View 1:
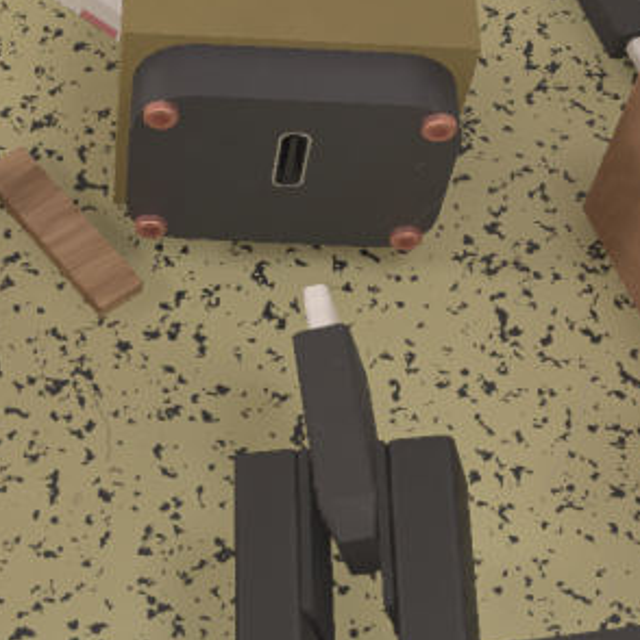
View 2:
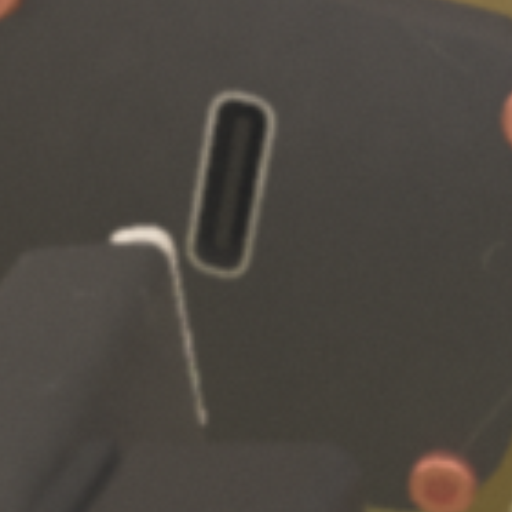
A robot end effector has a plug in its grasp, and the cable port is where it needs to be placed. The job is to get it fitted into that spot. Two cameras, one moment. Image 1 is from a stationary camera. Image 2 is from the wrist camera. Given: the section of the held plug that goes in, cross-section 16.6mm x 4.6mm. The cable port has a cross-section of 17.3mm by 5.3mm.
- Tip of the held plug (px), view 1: (321, 306)
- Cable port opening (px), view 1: (291, 160)
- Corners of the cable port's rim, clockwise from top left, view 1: (282, 134), (309, 135), (299, 185), (273, 184)
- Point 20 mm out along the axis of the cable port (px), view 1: (293, 245)
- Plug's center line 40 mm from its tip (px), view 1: (354, 504)
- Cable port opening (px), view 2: (229, 186)
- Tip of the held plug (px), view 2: (158, 335)
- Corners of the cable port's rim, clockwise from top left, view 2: (218, 93), (272, 107), (241, 275), (190, 262)
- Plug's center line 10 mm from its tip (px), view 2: (125, 402)
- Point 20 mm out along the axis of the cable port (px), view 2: (159, 264)
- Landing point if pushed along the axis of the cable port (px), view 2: (279, 184)
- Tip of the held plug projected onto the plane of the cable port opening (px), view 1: (315, 157)

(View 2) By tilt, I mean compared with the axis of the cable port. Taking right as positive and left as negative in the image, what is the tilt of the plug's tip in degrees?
-6°

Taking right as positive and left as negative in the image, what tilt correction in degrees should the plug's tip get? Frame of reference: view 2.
6°

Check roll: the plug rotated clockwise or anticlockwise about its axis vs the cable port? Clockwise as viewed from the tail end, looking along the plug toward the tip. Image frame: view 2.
Anticlockwise

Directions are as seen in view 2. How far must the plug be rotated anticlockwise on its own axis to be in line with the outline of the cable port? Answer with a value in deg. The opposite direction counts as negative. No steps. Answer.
-18

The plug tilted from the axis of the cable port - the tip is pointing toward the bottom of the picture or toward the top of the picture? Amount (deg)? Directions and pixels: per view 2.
Up, 1 deg
